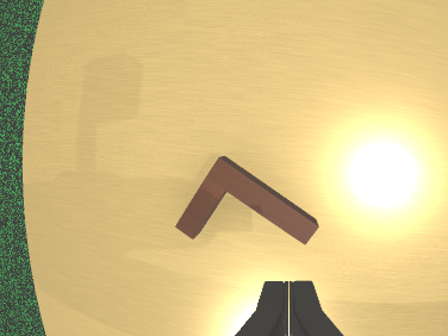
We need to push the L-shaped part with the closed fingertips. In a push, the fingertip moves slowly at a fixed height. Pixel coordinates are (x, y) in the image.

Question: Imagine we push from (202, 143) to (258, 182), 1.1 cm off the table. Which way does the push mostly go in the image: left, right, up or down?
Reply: right

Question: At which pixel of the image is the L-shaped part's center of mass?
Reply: (242, 201)

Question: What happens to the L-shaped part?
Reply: It slides, and turns clockwise by about 40° (seen from above).
